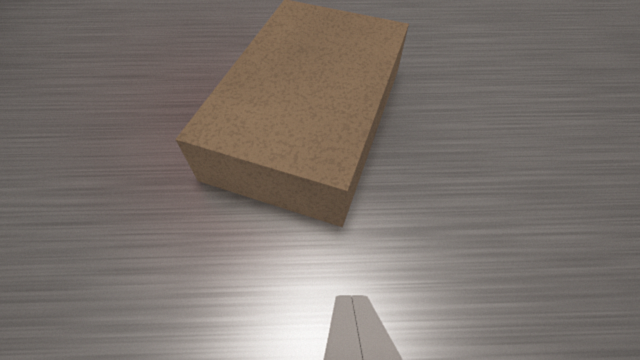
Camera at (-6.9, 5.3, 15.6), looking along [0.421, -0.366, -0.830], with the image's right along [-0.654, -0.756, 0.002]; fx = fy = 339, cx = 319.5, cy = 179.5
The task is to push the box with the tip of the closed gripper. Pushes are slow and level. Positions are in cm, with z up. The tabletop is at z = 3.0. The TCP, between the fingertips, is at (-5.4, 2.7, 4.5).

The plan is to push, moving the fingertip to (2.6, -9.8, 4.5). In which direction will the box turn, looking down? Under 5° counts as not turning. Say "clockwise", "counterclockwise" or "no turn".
no turn
